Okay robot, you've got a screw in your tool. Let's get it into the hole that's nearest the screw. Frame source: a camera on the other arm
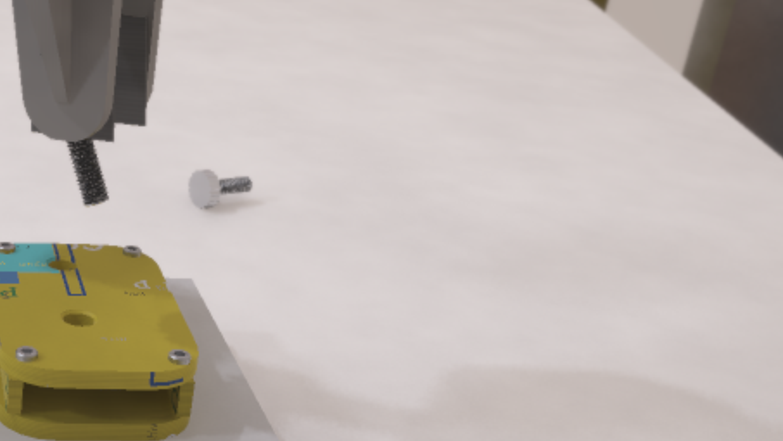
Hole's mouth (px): (79, 317)
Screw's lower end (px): (96, 202)
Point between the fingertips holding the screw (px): (89, 128)
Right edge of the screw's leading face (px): (109, 198)
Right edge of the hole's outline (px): (95, 319)
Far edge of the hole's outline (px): (79, 310)
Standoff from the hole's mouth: 27.6 mm
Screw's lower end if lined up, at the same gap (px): (90, 202)
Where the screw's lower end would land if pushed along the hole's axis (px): (85, 317)
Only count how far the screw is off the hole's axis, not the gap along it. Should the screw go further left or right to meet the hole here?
left
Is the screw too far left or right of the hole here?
right
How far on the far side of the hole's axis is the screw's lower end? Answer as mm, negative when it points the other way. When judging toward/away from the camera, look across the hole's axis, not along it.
0.5
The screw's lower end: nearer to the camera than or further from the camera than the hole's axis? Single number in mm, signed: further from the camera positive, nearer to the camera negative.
0.5
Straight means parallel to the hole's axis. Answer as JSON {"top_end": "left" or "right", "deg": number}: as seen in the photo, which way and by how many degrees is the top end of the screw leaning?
{"top_end": "left", "deg": 21}
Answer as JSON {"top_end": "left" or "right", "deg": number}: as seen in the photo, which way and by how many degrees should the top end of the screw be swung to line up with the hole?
{"top_end": "right", "deg": 21}
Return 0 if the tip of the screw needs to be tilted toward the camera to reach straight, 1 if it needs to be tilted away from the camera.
1
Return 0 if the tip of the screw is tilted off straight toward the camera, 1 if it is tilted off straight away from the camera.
0
